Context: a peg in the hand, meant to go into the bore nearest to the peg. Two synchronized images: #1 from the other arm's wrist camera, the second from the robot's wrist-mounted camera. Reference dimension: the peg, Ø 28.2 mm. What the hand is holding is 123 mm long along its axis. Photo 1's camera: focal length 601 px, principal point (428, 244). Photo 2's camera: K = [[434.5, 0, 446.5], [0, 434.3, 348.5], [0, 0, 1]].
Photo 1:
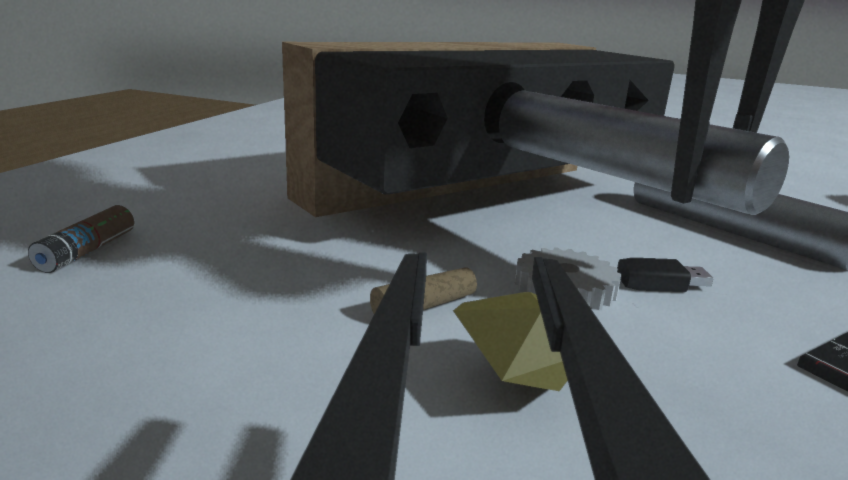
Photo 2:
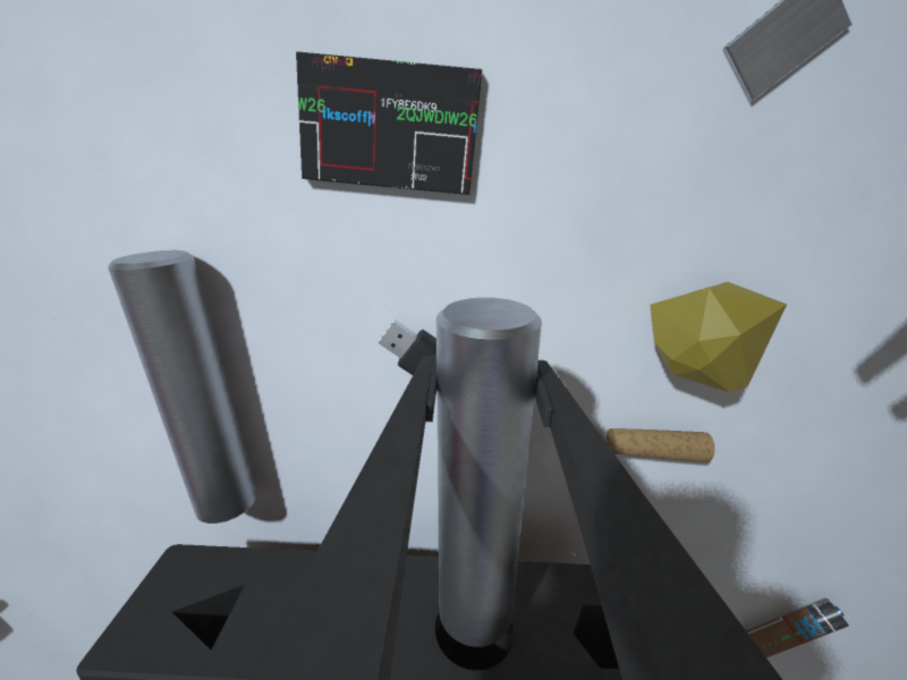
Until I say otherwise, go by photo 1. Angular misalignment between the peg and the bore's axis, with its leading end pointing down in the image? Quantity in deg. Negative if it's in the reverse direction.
2
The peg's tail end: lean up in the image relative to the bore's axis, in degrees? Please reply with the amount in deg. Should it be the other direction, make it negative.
2
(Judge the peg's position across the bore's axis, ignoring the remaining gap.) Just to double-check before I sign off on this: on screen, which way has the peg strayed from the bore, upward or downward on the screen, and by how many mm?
Downward, 1.5 mm
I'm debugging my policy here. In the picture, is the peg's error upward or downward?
Downward
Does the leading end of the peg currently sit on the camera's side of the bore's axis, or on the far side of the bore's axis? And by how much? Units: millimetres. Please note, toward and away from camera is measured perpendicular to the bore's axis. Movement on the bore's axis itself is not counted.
0.2 mm to the far side
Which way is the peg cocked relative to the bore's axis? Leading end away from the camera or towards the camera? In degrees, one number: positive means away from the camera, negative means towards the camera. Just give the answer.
-1
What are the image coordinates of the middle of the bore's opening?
(507, 113)
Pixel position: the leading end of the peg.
(517, 119)
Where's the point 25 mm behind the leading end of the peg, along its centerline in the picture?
(555, 127)
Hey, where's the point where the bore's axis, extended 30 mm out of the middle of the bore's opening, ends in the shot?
(551, 124)
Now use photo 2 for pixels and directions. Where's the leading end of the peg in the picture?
(475, 611)
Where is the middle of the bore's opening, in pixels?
(474, 628)
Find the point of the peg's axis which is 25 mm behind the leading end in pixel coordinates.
(477, 566)
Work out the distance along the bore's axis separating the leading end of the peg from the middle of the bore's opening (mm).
7.6
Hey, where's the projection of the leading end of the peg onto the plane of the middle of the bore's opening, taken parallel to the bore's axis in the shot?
(474, 624)
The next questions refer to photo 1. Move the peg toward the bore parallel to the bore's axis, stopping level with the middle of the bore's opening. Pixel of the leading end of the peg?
(506, 116)
